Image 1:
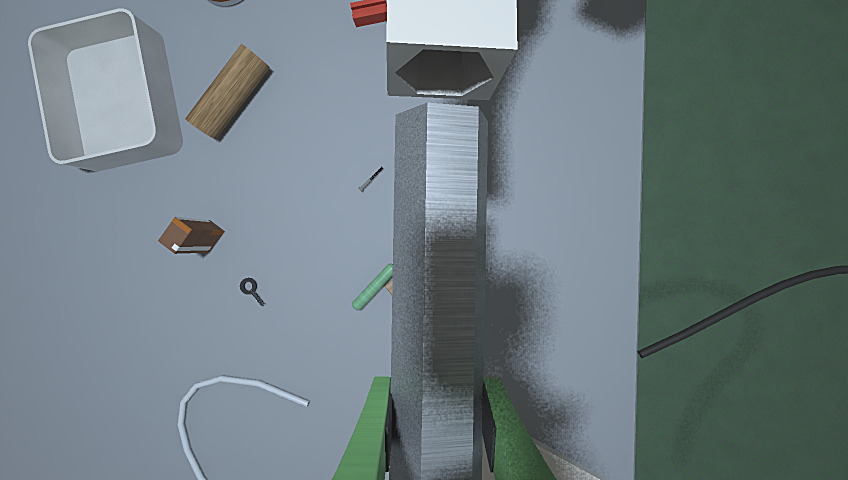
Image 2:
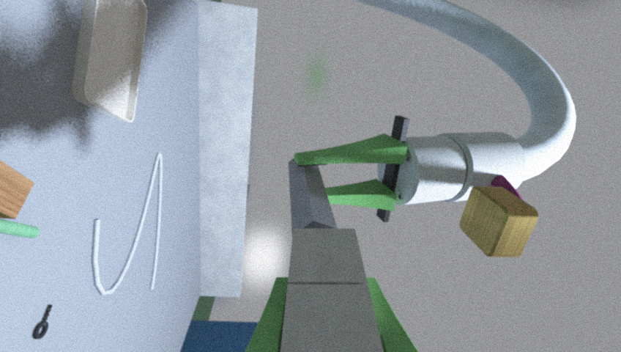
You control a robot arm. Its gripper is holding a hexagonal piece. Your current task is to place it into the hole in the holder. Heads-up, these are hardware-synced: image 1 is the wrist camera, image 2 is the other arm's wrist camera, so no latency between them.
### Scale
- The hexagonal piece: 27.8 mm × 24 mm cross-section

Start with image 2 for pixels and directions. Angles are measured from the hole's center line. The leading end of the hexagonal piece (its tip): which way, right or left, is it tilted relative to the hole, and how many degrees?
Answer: Right, 5.4°

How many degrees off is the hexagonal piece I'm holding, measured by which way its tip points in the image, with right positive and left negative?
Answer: 5.4°

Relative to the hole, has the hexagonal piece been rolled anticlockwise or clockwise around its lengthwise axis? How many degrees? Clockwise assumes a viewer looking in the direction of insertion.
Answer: 6.0° clockwise
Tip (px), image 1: [442, 118]
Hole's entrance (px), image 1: [444, 75]
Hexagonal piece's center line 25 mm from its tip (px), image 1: [441, 203]
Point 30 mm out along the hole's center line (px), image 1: [444, 178]
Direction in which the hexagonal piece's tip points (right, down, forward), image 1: [0.02, -1.00, 0.00]
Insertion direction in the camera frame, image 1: [0.01, -1.00, 0.10]
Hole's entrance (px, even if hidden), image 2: [323, 256]
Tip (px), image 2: [316, 242]
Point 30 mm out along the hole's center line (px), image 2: [321, 223]
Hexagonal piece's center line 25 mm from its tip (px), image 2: [311, 218]
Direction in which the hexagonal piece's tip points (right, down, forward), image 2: [0.09, 0.40, -0.91]
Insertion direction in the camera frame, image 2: [-0.01, 0.40, -0.92]
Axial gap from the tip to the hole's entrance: 11 mm
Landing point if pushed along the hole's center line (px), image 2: [316, 256]
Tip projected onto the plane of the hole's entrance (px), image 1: [442, 81]

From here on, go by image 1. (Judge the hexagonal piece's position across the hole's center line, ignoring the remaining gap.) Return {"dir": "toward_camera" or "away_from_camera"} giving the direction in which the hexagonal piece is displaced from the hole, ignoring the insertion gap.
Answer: {"dir": "away_from_camera"}

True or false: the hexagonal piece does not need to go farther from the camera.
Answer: True

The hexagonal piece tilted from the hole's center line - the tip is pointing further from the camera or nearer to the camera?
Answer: Nearer
